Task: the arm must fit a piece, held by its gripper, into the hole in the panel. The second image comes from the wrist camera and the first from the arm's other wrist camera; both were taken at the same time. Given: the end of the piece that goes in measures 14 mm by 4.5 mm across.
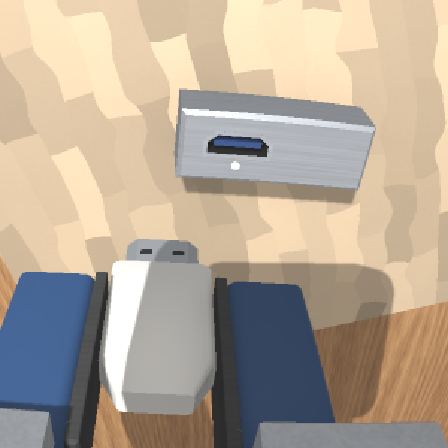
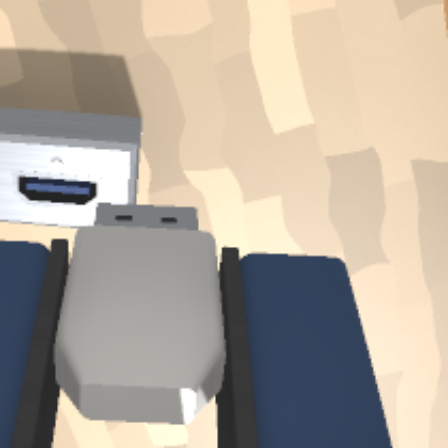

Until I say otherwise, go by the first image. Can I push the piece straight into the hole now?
Not yet. Tilt the piece's tail end 2 degrees right, pivoting on its tip. Move the piece 19 mm right and 7 mm towards the camera. Then push it straight in.
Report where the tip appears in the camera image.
[162, 248]
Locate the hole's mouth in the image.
[238, 145]
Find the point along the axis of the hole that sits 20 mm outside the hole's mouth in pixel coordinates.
[250, 191]
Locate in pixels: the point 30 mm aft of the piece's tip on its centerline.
[157, 361]
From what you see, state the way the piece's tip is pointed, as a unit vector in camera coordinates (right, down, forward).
[0.03, -0.67, 0.74]
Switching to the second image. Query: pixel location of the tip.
[146, 218]
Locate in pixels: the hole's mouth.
[57, 190]
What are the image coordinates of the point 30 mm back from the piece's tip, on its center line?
[139, 352]
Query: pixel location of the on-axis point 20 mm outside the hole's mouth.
[36, 249]
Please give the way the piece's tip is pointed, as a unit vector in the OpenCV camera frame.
[0.02, -0.56, 0.83]
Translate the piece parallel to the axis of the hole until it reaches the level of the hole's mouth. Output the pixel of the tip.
[156, 143]
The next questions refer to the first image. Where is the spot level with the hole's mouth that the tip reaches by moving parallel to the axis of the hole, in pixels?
[161, 181]
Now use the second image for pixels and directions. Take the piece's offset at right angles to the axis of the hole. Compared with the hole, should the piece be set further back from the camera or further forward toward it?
Further back
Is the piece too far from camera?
No
